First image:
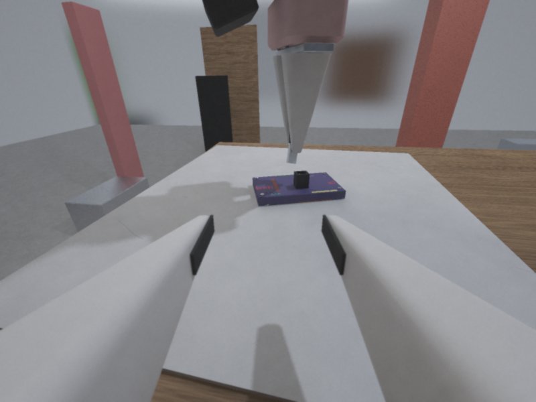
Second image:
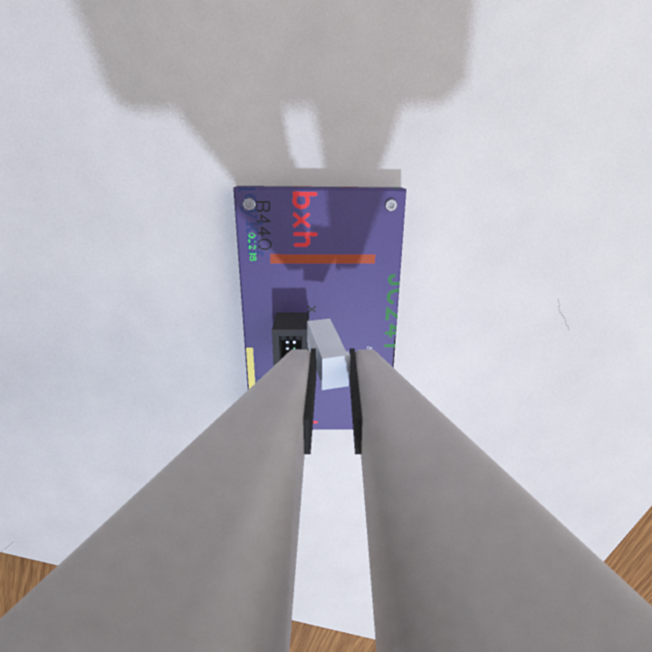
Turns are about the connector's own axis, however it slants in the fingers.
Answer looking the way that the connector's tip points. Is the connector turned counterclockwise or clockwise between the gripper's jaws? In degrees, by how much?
1.3° clockwise
